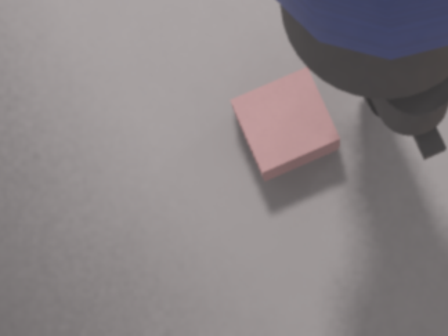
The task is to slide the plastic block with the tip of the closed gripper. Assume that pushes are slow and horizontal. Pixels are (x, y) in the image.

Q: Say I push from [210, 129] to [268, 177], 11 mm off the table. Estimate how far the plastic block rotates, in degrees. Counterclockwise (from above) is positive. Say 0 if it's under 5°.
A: 18
